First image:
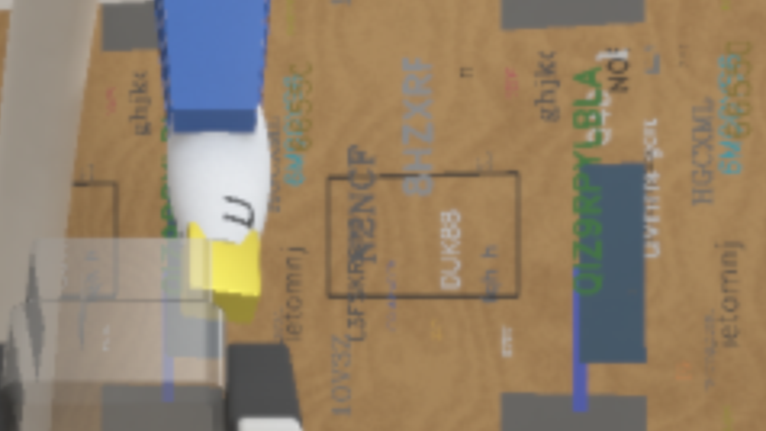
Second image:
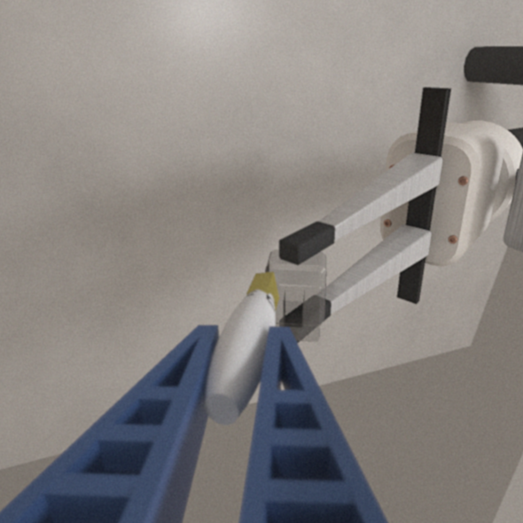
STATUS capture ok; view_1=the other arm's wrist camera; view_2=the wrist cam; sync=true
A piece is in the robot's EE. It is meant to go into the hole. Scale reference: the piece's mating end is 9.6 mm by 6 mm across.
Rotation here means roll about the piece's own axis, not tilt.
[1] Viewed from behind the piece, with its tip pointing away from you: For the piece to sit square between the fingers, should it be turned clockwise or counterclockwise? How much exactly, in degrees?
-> 10° clockwise

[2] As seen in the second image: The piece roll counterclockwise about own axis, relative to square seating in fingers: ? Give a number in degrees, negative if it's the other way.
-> 10

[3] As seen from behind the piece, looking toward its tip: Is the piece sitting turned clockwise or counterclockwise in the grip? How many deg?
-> 10° counterclockwise
